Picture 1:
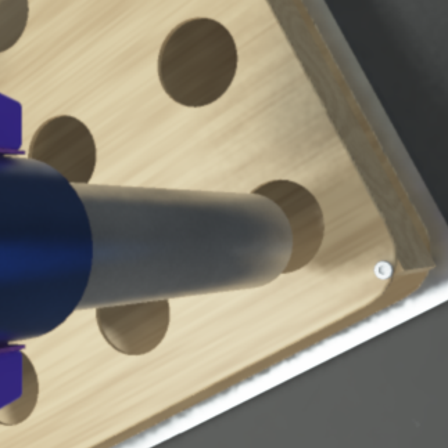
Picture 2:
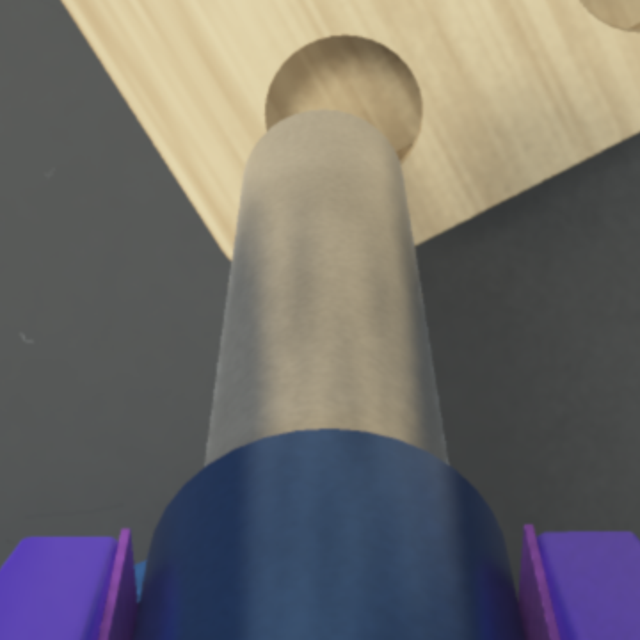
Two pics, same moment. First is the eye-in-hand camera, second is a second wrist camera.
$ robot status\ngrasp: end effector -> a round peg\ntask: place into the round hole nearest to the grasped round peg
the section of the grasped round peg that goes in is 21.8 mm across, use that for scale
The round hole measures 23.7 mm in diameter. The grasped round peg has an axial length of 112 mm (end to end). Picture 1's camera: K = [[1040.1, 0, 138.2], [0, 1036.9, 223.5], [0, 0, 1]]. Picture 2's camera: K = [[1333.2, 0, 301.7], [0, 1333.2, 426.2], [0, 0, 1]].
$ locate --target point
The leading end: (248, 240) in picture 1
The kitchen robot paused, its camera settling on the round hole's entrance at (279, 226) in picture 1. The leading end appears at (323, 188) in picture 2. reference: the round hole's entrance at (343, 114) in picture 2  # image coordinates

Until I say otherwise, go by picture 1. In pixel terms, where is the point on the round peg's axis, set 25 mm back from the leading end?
(197, 242)
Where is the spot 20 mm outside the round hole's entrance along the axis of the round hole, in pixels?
(245, 226)
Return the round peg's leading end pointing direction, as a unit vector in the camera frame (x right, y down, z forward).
[0.51, 0.00, 0.86]
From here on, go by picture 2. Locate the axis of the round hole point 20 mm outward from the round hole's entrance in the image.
(346, 161)
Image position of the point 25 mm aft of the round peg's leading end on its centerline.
(323, 265)
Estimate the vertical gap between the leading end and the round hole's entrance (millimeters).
23.7
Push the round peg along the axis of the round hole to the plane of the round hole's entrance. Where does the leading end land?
(322, 131)
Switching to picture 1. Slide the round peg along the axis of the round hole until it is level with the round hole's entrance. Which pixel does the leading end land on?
(288, 239)
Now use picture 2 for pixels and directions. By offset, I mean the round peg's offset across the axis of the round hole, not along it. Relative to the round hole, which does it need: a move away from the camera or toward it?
toward
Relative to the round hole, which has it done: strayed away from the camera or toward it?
away
